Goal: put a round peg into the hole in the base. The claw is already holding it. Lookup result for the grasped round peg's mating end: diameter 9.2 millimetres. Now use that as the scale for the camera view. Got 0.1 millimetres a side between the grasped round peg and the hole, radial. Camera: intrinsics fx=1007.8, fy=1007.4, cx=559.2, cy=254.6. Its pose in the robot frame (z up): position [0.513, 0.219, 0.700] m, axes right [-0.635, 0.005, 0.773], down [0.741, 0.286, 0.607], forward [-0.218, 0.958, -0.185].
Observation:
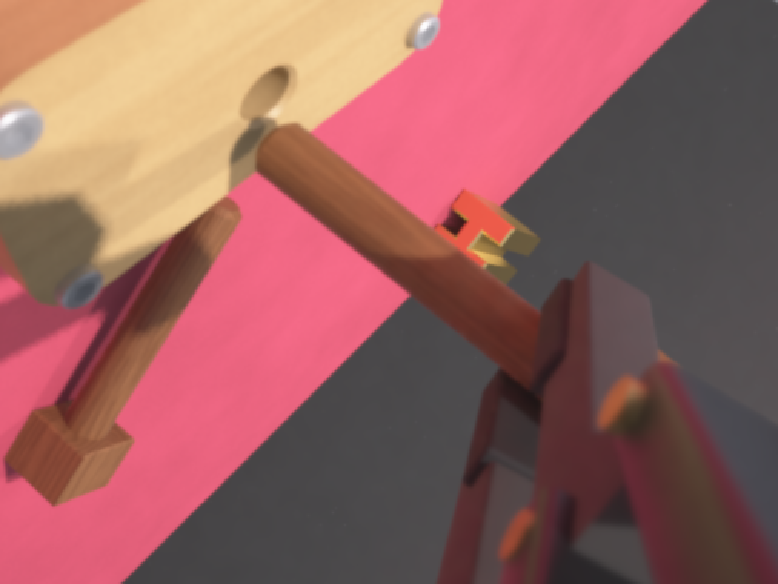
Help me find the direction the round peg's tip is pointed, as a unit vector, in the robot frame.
[0.02, -0.03, -1.00]

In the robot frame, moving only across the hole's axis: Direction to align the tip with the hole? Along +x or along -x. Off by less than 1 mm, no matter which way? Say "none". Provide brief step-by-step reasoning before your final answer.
Move down in the image ≈ -4.8 mm, along [0.99, 0.15, 0.00]
Move farther from the camera ≈ -3.1 mm, along [-0.15, 0.99, 0.00]
x: -4.8 × 0.99 + -3.1 × -0.15 = -4.3 mm
So: -x

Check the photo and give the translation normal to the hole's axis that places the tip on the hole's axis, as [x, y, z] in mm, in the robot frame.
[-4.3, -3.7, 0.0]

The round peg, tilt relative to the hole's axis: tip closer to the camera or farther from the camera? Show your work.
Tip at [272, 143]
30 mm back along its center line: [432, 270]
If it were straight, that would be at [429, 271]
The difference has a component of 2.1 px farther from the camera
At about 1.97 px/mm, that's 2.1 / 1.97 = 1.1 mm
Its rear end leans asin(1.1 / 30) = 2° that way, so its tip points closer to the camera
So: Closer

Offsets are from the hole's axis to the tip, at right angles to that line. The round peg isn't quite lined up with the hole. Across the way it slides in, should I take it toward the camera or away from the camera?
toward

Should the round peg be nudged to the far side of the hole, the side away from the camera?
No

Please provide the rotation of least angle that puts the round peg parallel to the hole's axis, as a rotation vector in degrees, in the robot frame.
[2, 1, 0]

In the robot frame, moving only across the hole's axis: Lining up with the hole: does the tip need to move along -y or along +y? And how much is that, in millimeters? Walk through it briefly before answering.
Move down in the image ≈ -4.8 mm, along [0.99, 0.15, 0.00]
Move farther from the camera ≈ -3.1 mm, along [-0.15, 0.99, 0.00]
y: -4.8 × 0.15 + -3.1 × 0.99 = -3.8 mm
So: 3.8 mm -y
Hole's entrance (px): [268, 97]
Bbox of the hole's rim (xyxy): [243, 69, 293, 124]
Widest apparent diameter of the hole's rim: 67 px
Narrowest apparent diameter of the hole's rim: 33 px
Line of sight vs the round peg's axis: 65°
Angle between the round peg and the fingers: 71°
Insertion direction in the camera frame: [-0.77, -0.61, 0.18]
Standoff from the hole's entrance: 3.5 mm
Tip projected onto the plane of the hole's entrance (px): [255, 129]
